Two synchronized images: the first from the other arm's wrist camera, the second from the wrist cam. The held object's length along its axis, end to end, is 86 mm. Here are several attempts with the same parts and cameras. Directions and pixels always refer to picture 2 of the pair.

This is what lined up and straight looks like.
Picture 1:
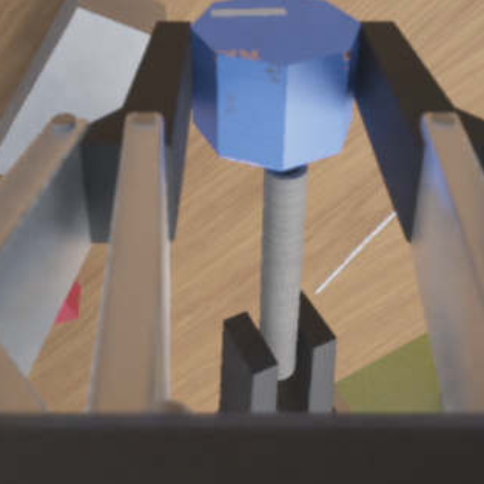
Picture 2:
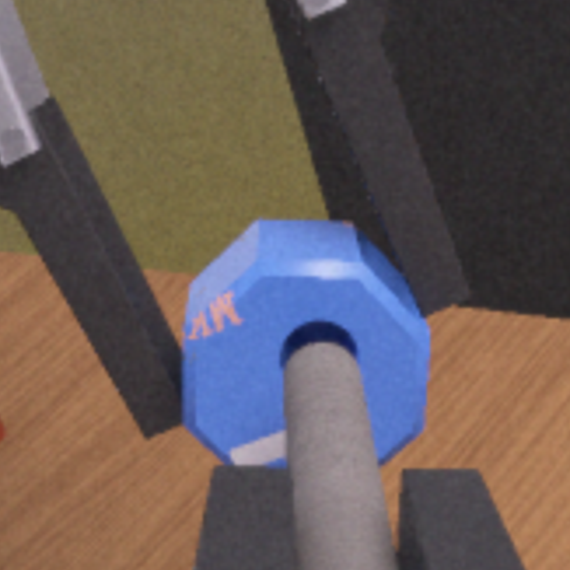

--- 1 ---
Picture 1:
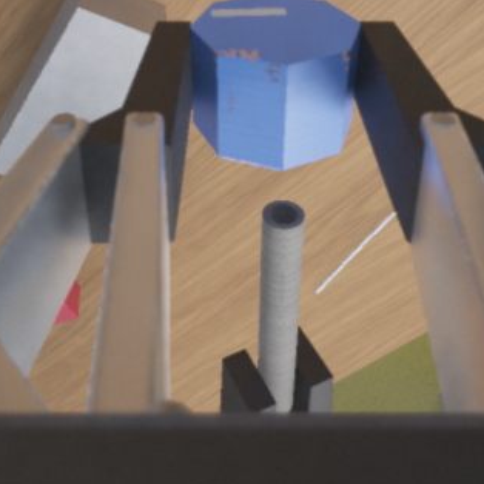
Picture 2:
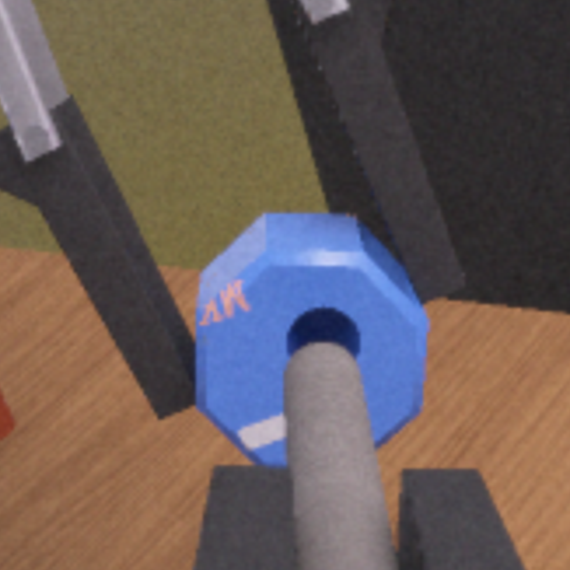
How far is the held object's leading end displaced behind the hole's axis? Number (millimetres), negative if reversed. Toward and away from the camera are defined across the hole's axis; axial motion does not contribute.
-2.4

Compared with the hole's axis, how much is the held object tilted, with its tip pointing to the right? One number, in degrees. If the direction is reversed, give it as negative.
0

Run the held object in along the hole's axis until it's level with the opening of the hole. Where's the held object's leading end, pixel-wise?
(316, 331)

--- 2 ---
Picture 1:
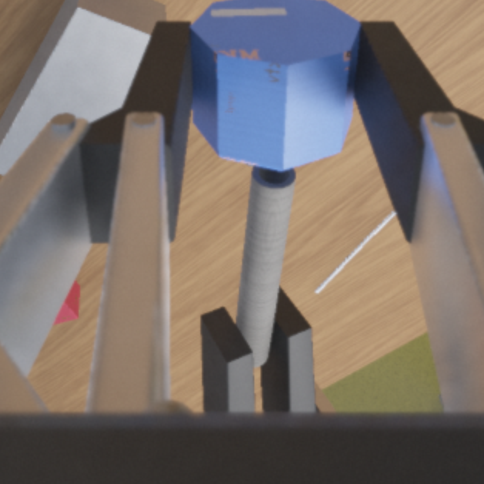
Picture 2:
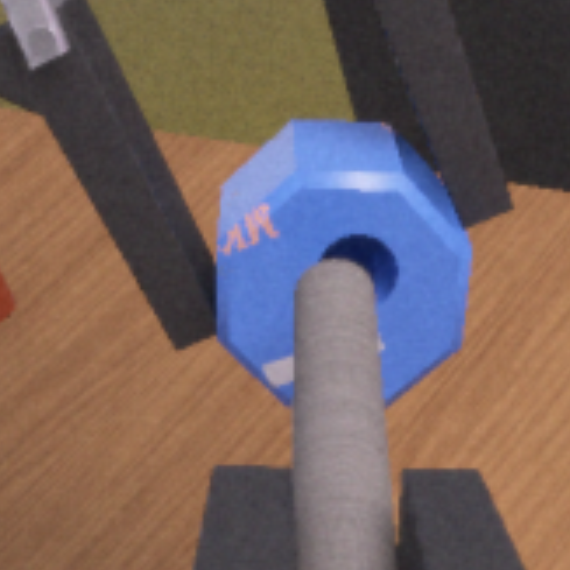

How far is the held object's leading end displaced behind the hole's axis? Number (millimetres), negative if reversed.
-1.4

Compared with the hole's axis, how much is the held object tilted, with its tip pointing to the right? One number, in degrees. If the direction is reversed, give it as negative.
2

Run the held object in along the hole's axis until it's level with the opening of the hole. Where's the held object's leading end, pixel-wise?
(331, 269)

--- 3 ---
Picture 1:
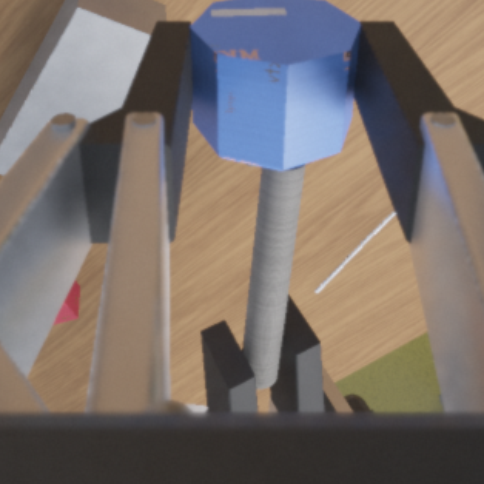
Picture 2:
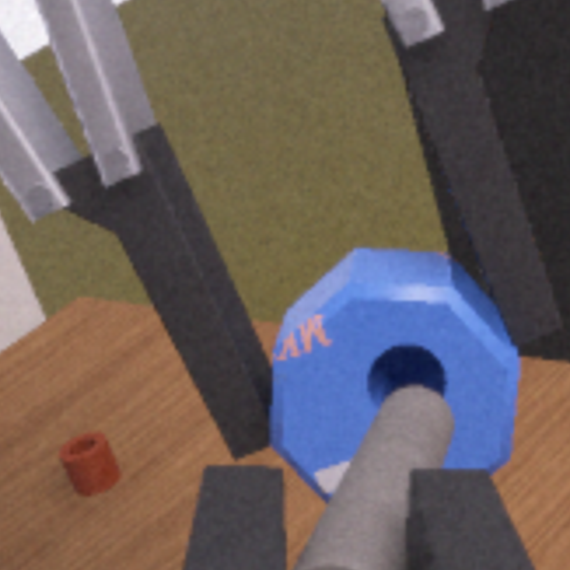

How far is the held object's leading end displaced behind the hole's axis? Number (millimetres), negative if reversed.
3.8

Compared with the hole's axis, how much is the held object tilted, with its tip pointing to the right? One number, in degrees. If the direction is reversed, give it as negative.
6

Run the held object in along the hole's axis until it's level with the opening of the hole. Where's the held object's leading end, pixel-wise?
(415, 404)
